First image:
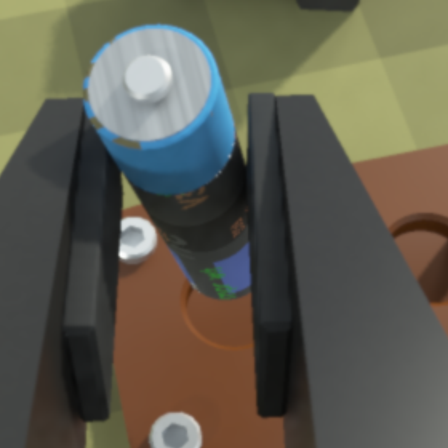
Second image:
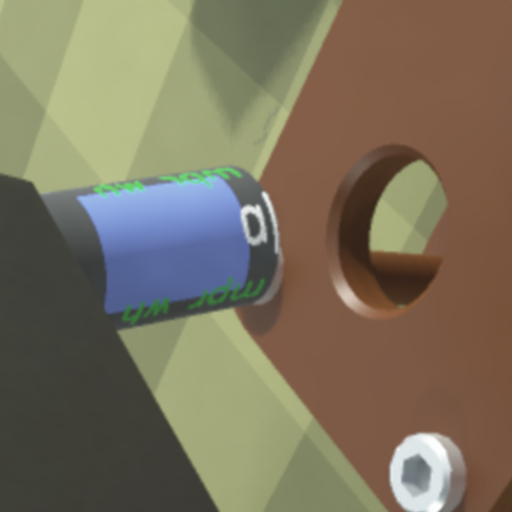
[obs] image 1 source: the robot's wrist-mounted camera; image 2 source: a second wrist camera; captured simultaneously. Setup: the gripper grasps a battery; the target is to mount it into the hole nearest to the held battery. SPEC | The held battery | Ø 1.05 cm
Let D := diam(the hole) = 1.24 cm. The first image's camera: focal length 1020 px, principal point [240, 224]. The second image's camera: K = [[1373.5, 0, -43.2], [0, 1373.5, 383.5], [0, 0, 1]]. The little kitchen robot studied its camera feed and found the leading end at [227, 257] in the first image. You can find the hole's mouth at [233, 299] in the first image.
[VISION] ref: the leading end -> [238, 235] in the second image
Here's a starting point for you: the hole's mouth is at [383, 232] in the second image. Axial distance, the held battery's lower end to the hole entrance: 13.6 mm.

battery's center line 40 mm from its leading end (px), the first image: [159, 106]
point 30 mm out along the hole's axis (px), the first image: [238, 181]
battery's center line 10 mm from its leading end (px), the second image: [124, 255]
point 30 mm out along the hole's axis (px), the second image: [49, 202]
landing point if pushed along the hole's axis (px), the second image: [380, 247]
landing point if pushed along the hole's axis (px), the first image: [225, 304]

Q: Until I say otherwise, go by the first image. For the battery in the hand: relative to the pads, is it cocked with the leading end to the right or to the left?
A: right

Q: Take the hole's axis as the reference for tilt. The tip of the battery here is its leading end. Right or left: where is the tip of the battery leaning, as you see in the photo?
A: right

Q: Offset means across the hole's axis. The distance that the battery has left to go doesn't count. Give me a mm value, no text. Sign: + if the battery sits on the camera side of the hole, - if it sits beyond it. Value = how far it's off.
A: 0.7

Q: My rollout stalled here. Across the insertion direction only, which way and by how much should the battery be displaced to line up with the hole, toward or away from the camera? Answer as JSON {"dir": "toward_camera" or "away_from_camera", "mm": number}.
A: {"dir": "away_from_camera", "mm": 0.7}

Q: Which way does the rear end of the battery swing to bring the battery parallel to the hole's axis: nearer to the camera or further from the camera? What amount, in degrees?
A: further, 9°

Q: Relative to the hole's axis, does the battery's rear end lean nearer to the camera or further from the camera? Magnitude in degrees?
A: nearer, 9°
